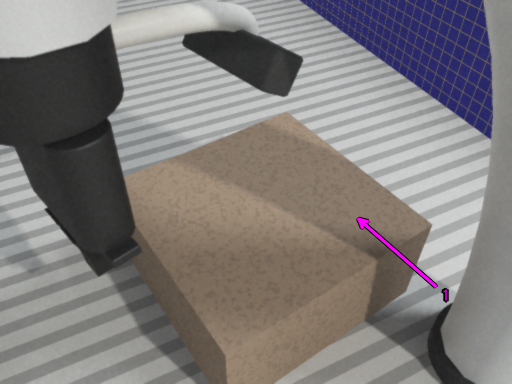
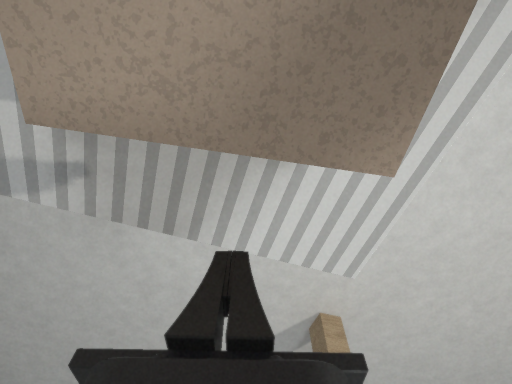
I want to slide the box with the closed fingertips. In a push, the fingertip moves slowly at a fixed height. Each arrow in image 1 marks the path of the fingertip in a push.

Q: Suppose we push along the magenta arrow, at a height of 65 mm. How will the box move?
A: It slides, and turns counterclockwise by about 20° (seen from above).
